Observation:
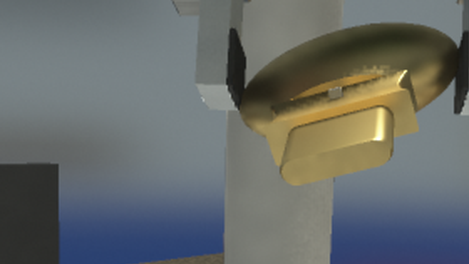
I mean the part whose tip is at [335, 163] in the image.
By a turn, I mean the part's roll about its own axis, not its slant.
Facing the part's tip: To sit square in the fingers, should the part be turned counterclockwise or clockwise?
clockwise
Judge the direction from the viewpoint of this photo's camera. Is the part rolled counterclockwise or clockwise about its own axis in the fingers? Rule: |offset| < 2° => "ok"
counterclockwise
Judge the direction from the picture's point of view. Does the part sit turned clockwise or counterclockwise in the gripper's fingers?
counterclockwise
